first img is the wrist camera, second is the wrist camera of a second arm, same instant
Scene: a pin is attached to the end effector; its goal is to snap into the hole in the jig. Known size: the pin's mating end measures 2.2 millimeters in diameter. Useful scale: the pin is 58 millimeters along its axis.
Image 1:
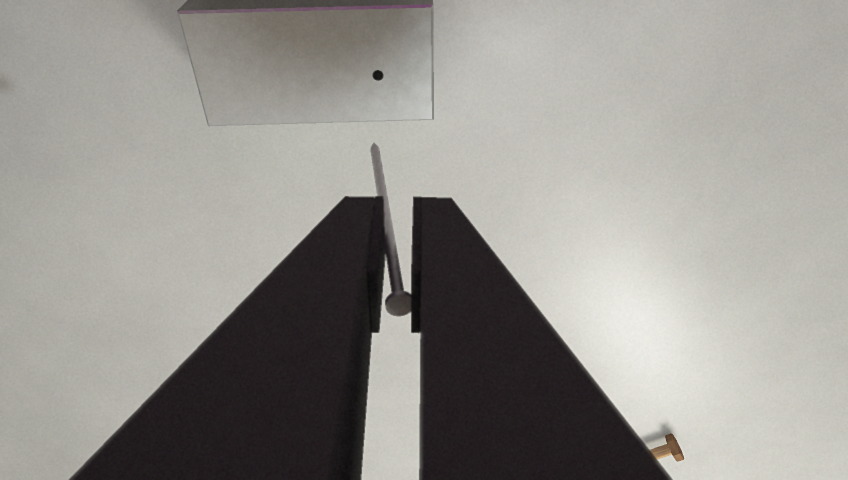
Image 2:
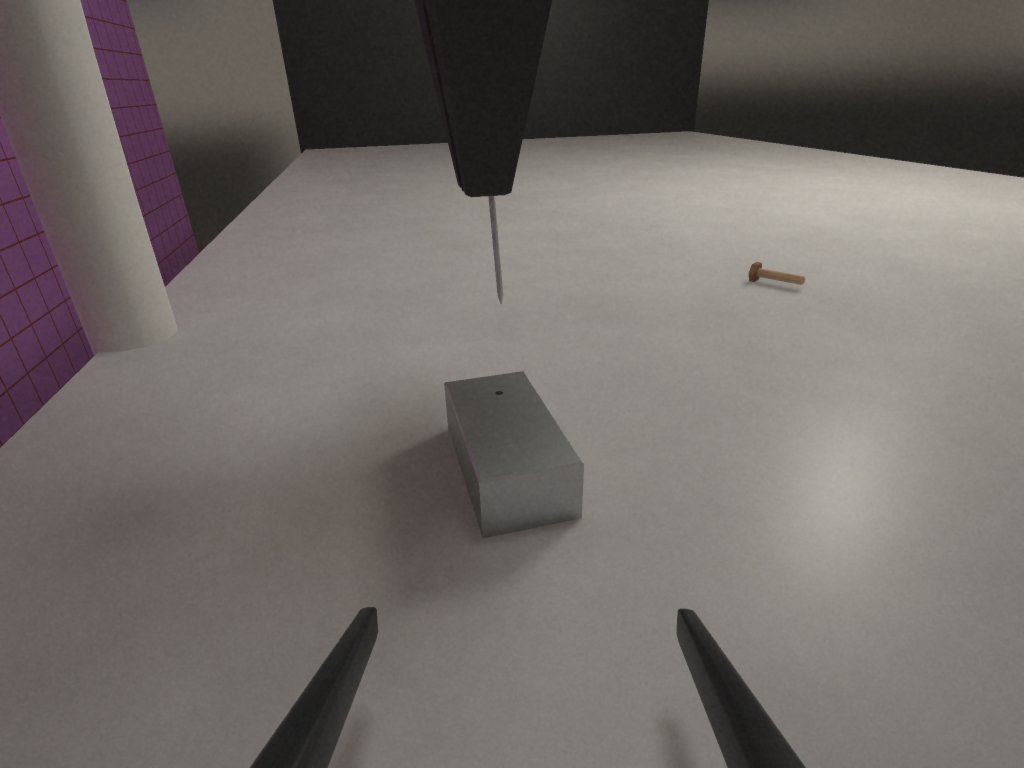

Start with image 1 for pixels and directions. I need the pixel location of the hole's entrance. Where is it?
(377, 75)

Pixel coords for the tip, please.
(373, 143)

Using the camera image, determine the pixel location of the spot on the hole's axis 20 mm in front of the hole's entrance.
(375, 105)

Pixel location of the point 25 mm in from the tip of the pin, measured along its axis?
(382, 197)

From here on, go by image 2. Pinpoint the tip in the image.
(501, 304)

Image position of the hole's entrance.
(499, 393)

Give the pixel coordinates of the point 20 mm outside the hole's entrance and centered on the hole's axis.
(497, 346)

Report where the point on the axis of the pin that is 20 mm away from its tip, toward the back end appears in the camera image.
(496, 248)

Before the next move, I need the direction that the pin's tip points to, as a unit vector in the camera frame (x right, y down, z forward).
[0.08, 0.92, 0.37]

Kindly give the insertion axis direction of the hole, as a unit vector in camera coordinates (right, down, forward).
[0.03, 0.88, 0.47]

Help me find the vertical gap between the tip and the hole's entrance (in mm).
36.3

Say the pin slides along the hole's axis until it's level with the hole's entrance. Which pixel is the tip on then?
(504, 392)

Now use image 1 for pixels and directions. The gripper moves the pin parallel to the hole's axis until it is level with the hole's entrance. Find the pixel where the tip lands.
(378, 82)

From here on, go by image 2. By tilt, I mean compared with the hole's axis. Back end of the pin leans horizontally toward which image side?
Left

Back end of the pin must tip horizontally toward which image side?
Right

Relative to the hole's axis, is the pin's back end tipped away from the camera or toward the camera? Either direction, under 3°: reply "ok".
Away

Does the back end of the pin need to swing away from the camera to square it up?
No

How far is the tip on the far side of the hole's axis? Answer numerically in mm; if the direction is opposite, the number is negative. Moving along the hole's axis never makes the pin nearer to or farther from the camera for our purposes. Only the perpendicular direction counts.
+0.5

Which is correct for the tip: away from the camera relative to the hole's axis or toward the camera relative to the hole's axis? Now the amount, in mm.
0.5 mm away

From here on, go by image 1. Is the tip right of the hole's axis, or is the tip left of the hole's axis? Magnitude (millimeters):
0.4 mm right

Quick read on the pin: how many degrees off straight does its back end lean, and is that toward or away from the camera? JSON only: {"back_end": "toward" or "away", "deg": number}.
{"back_end": "toward", "deg": 2}

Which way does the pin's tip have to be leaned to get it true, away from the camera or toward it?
Toward

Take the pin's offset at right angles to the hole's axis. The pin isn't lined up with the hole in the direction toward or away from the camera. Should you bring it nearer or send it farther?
Nearer

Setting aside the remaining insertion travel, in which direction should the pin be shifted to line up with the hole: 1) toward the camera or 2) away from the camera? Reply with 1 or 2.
1
